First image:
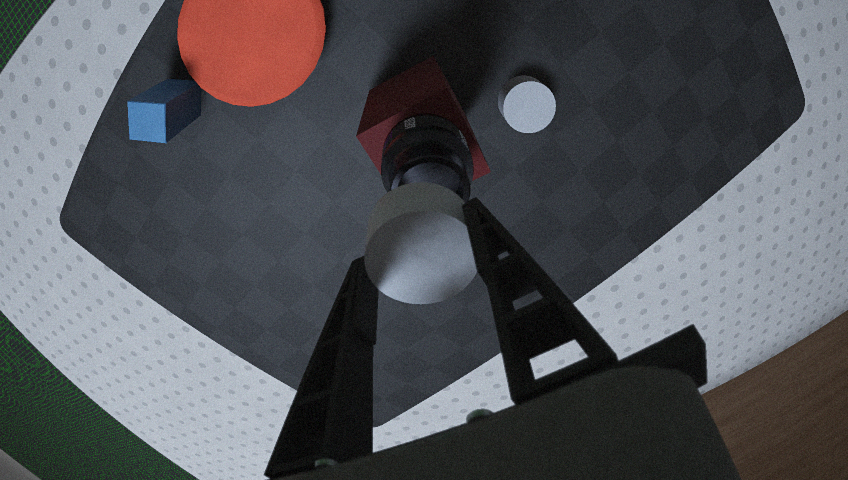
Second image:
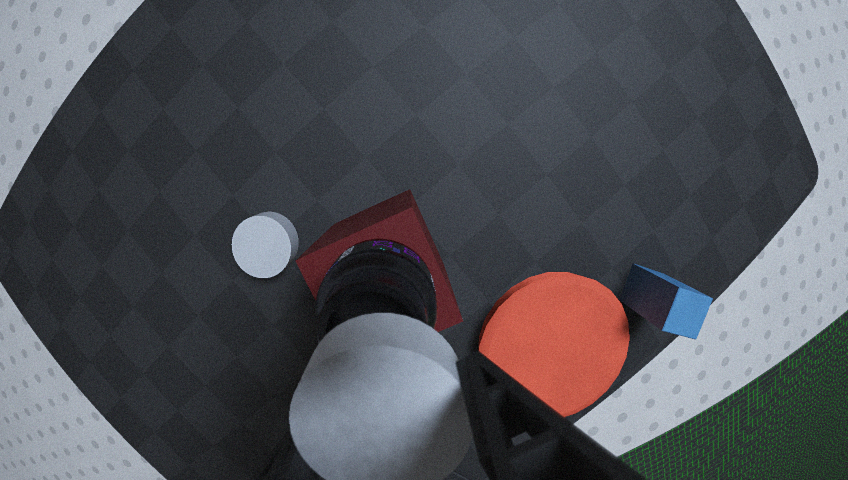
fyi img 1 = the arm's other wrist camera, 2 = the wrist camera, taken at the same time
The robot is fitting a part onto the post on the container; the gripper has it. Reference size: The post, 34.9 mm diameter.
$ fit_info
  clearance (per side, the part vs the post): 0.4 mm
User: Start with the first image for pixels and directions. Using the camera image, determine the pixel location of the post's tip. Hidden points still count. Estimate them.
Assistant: x=430, y=193
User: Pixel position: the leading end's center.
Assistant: x=420, y=228
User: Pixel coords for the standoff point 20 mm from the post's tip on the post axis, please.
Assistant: x=433, y=216
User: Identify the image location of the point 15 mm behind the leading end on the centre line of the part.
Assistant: x=421, y=252
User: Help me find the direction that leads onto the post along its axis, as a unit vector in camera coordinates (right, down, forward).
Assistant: [-0.03, -0.56, 0.83]
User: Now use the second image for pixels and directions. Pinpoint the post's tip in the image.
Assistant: x=371, y=335
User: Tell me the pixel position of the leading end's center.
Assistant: x=384, y=385
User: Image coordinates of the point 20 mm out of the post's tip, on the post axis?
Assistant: x=366, y=364
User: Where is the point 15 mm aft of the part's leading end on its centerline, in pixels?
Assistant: x=381, y=417
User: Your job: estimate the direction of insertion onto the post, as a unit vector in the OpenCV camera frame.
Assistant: [-0.03, -0.21, 0.98]
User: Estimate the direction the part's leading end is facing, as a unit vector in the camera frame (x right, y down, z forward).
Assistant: [-0.02, -0.19, 0.98]
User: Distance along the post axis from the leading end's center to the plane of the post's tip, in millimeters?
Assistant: 30 mm
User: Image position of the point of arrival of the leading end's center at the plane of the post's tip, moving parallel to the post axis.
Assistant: x=388, y=338
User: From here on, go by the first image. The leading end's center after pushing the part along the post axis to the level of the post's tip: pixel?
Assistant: x=417, y=192
